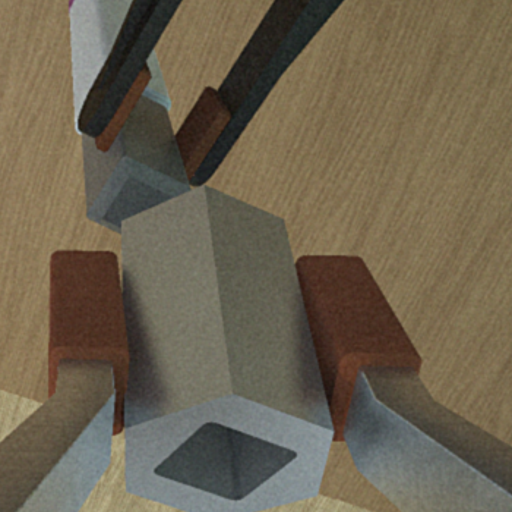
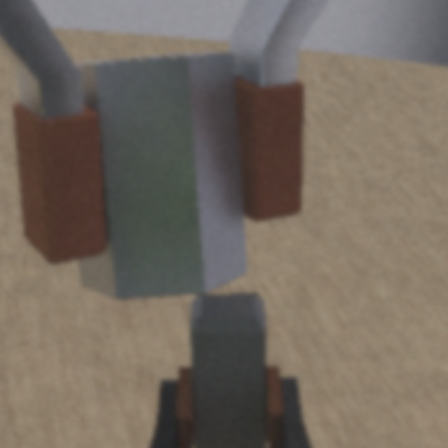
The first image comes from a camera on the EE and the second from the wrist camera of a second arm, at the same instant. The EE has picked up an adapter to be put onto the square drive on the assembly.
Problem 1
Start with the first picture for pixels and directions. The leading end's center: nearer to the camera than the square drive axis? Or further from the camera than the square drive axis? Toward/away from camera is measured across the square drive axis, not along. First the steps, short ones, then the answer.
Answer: The first picture: leading end at [199, 252], square drive at [139, 209]
The second picture: leading end at [163, 280], square drive at [227, 304]
Let g be the gap along the axis, d the offset away from the first picture's camera, and s the offset to the right in the first picture
s ≈ 7.6 mm
In the first picture it looks 8.2 mm out along the axis: 0.49 g + 0.87 d - 0.05 s = 8.2
In the second picture it looks 4.1 mm out along the axis: 0.9 g + 0.32 d - 0.29 s = 4.1
Solving: g = 4.4 mm, d = 7.4 mm
So: further

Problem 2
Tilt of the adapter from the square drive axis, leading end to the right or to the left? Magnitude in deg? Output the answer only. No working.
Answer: right, 6 deg

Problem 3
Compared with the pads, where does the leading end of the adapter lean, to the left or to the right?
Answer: right

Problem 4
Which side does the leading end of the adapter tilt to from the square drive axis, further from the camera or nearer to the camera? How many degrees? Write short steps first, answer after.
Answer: Leading end at [199, 252]
30 mm back along its center line: [218, 414]
If it were straight, that would be at [235, 380]
The difference has a component of 34.4 px further from the camera
At about 6.01 px/mm, that's 34.4 / 6.01 = 5.7 mm
Its back end leans asin(5.7 / 30) = 11° that way, so its leading end points nearer to the camera
So: nearer, 11 deg
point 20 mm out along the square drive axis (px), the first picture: [151, 280]
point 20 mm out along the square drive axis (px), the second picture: [226, 192]
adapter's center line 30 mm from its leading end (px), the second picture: [149, 101]
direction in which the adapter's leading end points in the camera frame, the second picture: [0.05, 0.94, 0.35]
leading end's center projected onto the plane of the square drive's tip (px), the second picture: [164, 304]
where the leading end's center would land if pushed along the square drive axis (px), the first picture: [195, 237]

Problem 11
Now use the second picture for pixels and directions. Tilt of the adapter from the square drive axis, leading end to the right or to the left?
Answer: right

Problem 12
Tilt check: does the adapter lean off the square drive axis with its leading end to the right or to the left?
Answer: right
